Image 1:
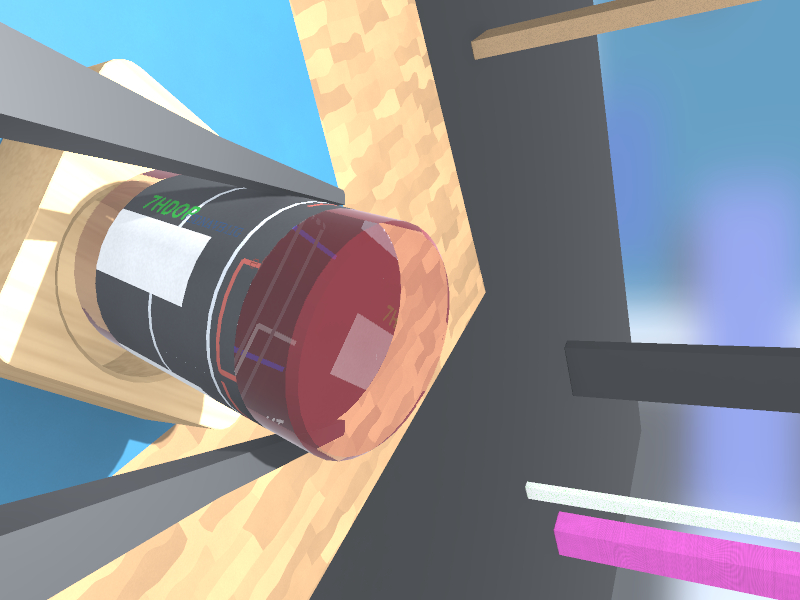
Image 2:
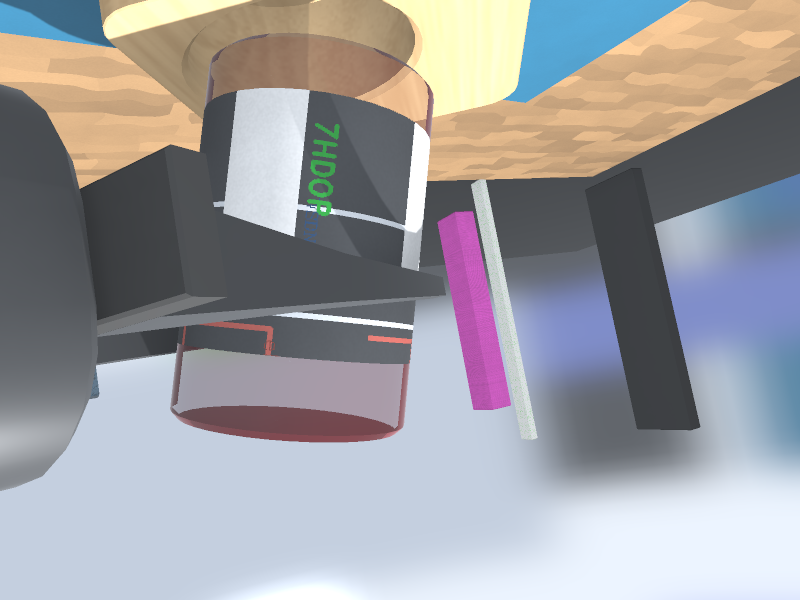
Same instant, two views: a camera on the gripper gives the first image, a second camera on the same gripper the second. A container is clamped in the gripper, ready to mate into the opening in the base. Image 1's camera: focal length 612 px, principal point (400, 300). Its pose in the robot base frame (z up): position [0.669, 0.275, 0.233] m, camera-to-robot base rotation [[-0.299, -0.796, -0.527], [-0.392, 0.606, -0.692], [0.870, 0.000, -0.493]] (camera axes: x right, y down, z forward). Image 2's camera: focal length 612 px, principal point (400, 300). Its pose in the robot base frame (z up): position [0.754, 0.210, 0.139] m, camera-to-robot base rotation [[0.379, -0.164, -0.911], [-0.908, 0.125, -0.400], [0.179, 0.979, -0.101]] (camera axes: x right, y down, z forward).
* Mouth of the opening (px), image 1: (153, 282)
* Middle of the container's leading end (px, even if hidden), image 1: (165, 261)
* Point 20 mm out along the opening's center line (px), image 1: (191, 281)
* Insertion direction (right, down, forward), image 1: [-0.87, 0.00, 0.49]
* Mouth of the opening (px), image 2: (306, 66)
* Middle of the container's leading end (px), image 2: (324, 84)
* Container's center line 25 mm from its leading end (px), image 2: (316, 166)
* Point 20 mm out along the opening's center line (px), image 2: (316, 127)
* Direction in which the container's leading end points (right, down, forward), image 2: [0.09, -0.99, 0.06]
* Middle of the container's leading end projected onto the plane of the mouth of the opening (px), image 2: (319, 54)
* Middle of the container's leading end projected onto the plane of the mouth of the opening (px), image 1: (147, 262)

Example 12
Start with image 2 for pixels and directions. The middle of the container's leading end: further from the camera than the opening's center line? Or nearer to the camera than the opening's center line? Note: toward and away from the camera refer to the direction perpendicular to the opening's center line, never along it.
Nearer

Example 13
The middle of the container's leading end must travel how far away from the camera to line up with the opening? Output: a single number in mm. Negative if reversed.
5.8

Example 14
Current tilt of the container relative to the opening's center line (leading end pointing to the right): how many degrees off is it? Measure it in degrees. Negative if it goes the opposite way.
15

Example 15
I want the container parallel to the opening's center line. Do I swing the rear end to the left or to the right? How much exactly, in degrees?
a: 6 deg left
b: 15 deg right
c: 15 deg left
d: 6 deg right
b

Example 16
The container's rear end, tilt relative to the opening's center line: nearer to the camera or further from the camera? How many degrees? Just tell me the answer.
4 deg further

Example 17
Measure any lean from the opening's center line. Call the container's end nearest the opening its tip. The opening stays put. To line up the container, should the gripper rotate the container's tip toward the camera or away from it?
Rotate the tip 4° away from the camera.

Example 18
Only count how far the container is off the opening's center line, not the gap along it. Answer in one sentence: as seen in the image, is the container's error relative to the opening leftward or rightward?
Its error is rightward.

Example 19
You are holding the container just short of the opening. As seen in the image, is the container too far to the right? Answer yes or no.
Yes

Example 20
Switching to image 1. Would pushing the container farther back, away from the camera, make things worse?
No
